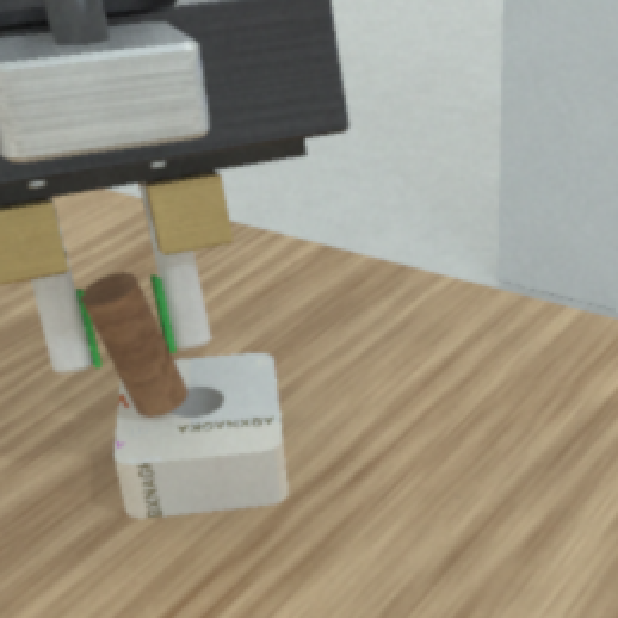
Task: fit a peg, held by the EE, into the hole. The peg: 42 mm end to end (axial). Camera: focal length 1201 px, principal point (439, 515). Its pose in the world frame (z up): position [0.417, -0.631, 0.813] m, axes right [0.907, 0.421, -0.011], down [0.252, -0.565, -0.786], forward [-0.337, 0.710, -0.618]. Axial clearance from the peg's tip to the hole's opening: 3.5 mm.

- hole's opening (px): (195, 401)
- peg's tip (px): (161, 399)
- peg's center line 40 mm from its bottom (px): (112, 295)
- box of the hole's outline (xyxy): [166, 386, 224, 417]
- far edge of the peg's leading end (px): (159, 385)
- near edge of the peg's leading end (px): (164, 414)
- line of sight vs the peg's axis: 58 deg
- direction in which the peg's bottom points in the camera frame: [0.22, 0.72, 0.66]
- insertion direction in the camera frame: [0.01, 0.79, 0.62]
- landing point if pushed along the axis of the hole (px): (163, 408)

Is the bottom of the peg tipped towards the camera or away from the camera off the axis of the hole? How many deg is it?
away, 1 deg

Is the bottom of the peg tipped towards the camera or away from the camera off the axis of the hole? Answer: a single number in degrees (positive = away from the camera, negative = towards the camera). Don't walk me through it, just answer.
1

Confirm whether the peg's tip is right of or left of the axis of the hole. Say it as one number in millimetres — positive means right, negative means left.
-10.4

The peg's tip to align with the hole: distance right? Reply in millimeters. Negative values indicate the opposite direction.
10.4

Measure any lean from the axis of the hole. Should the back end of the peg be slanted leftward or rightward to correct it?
It should be slanted rightward.

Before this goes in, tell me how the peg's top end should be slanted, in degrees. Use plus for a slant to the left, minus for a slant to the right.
-13°

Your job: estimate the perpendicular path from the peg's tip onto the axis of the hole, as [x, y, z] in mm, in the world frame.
[7.1, 7.7, 0.0]

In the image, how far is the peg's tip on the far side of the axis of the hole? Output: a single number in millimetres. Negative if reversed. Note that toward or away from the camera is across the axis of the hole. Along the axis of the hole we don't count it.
-1.4

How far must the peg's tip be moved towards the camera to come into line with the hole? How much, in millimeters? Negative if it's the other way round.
-1.4

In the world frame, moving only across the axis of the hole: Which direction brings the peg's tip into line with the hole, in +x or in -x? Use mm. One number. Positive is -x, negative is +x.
-7.1

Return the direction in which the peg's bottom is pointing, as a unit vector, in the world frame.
[0.16, 0.16, -0.97]
